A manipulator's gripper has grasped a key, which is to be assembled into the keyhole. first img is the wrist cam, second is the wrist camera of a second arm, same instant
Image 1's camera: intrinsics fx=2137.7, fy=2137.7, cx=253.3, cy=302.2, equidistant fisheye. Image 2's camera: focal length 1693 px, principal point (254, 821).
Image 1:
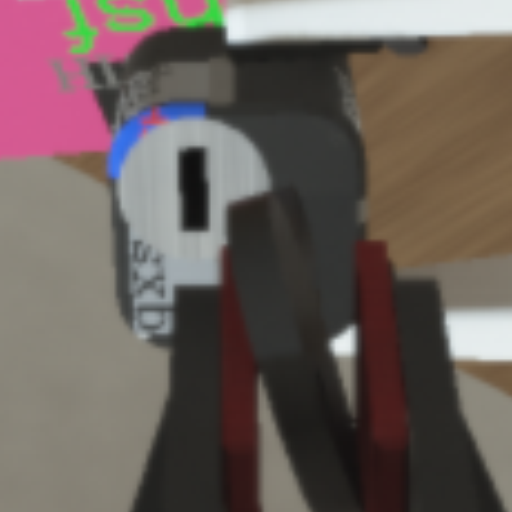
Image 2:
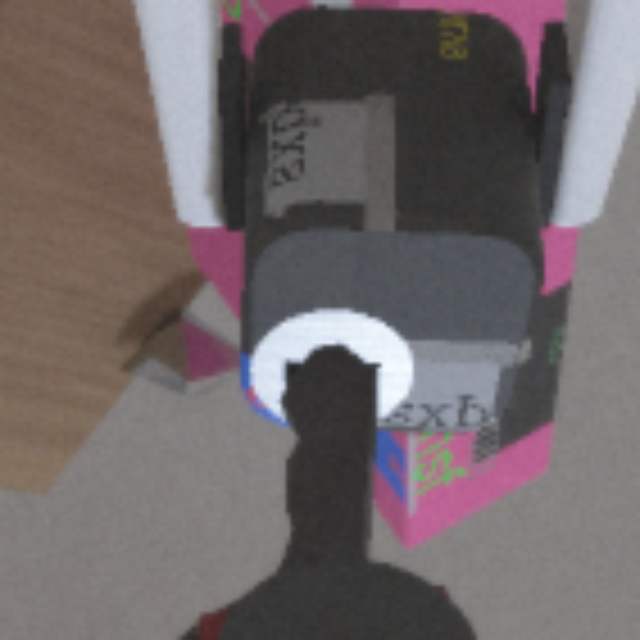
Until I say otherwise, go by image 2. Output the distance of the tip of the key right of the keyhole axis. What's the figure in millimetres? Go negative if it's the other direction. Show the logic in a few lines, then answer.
Leading end at (330, 355), keyhole at (331, 372)
Gap along the axis ≈ 6.8 mm
Pushed straight in, it lands at (331, 293)
Its miss has a component of 0.9 px left
Scale that way ≈ 12.5 px/mm
Offset = 0.9 / 12.5 = 0.1 mm
=> -0.1
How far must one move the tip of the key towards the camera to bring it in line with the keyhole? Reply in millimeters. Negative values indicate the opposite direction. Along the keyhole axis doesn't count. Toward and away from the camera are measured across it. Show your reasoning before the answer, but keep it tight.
Image 2: leading end at (330, 355), keyhole at (331, 372)
Image 1: leading end at (290, 207), keyhole at (193, 189)
Let g be the gap along the axis, d the offset away from image 2's camera, and s the offset to the right in image 2
s ≈ -0.1 mm
In image 2 it looks -1.3 mm out along the axis: 0.7 g + 0.72 d = -1.3
In image 1 it looks 8.3 mm across the axis (right is positive): -0.99 d + 0.15 s = 8.3
Solving: g = 6.8 mm, d = -8.4 mm
=> -8.4
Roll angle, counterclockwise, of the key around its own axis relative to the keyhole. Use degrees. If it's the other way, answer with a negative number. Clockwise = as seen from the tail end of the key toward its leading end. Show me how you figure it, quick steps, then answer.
Across its leading end, its midline runs from (316, 357) to (345, 353)
Matched to the keyhole, that would run from (316, 354) to (345, 356)
So it's rolled about 16° counterclockwise
=> 16
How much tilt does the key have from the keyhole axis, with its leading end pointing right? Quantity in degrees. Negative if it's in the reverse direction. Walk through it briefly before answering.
Leading end at (330, 355)
10 mm back along its center line: (323, 454)
If it were straight, that would be at (330, 453)
The difference has a component of 7.1 px left
At about 13.73 px/mm, that's 7.1 / 13.73 = 0.5 mm
Its tail end leans asin(0.5 / 10) = 3° that way, so its leading end points right
=> 3
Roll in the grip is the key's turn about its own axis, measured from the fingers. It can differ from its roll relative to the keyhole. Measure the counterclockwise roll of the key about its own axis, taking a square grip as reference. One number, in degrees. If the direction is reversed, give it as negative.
16
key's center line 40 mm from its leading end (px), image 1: (300, 389)
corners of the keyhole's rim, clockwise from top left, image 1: (177, 148), (206, 147), (210, 230), (180, 231)
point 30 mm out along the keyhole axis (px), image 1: (186, 328)
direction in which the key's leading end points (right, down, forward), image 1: [0.00, -0.35, 0.94]
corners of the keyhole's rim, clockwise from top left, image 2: (284, 359), (380, 362), (377, 386), (283, 382)
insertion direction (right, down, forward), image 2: [0.03, -0.86, 0.51]
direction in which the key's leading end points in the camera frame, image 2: [0.08, -0.86, 0.51]
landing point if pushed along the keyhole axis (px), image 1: (288, 180)
